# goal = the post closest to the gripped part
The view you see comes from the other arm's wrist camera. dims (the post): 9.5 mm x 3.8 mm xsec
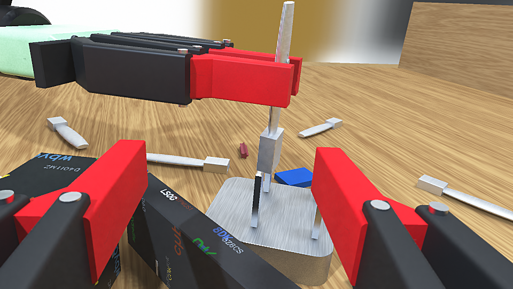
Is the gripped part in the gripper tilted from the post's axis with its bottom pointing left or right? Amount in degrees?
left, 1 degree
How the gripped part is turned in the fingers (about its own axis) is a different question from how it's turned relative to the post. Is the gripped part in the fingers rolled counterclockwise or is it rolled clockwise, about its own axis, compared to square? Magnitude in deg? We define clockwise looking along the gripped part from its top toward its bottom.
clockwise, 4 degrees
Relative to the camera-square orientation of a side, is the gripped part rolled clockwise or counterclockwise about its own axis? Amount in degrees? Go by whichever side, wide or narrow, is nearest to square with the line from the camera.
clockwise, 15 degrees
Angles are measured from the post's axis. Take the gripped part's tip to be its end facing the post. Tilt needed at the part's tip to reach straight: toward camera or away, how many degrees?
Toward, 7°
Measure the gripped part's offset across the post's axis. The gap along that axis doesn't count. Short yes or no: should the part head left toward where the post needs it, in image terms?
Yes
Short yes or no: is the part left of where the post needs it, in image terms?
No
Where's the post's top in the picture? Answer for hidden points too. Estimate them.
(260, 171)
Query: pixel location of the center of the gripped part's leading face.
(267, 166)
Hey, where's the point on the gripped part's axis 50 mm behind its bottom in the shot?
(278, 83)
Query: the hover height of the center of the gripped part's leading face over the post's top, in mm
3.9 mm
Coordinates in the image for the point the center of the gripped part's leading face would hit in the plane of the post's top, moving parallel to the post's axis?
(267, 172)
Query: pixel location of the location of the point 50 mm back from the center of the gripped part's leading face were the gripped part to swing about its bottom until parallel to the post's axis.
(276, 80)
